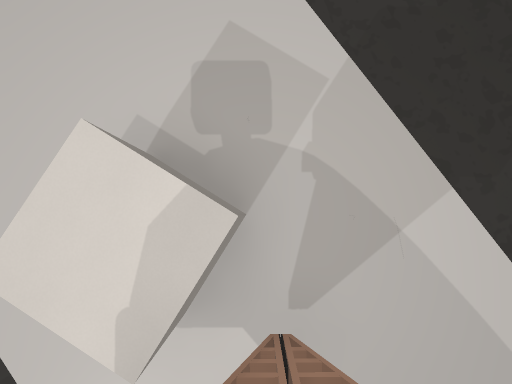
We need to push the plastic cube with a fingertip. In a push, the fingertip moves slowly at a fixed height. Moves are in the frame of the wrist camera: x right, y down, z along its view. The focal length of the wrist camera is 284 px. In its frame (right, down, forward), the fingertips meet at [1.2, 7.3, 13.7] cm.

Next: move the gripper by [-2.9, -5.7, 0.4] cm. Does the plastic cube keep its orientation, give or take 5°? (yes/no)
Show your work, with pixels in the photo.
The push goes from [280, 343] to [221, 223].
In the photo, it goes mostly up.
The center of mass is at [144, 238]. Projected to the push's height, it's at [158, 235].
The push's line passes right of the center of mass.
Pushing up, right of the center of mass, turns it counterclockwise.
Answer: no

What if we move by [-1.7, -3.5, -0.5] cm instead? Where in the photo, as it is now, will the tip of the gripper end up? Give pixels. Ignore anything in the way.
[244, 272]
